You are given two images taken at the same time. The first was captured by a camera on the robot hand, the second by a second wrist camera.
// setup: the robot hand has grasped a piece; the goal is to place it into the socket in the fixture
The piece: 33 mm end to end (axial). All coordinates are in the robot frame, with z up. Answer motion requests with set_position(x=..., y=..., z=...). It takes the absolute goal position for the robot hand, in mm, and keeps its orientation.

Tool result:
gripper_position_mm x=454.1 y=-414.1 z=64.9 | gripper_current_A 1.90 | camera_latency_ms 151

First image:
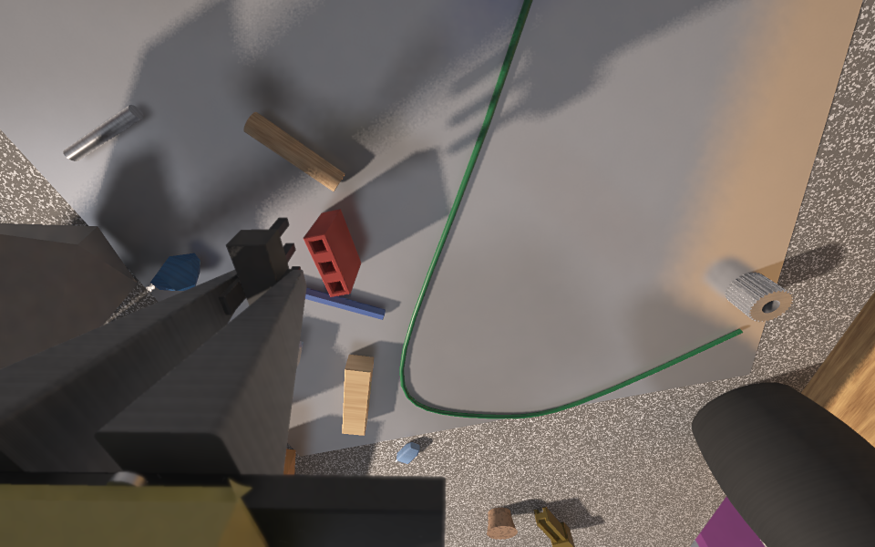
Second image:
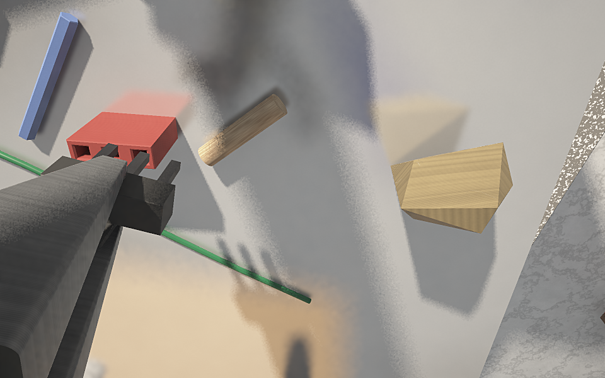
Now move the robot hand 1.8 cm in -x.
set_position(x=436.1, y=-414.1, z=64.9)
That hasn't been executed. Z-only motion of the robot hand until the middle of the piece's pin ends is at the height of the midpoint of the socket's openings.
set_position(x=454.1, y=-414.1, z=54.2)
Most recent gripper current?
1.90 A
